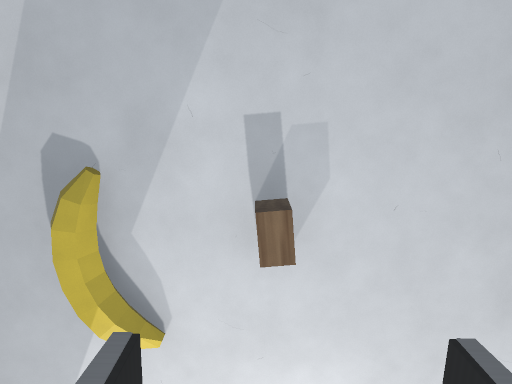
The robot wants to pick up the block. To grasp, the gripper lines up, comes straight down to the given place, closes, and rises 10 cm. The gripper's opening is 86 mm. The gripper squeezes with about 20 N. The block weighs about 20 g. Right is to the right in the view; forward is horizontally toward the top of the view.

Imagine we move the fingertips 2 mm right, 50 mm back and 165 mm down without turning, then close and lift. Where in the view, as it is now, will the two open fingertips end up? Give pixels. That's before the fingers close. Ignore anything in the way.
(216, 276) and (327, 278)

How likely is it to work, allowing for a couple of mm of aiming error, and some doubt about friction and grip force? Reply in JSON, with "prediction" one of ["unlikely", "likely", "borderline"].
{"prediction": "unlikely"}

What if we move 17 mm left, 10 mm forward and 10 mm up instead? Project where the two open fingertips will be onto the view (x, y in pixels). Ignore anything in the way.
(61, 361) and (401, 367)

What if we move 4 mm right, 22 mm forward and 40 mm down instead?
(182, 245) and (405, 249)

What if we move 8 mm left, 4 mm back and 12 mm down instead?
(129, 353) and (397, 358)
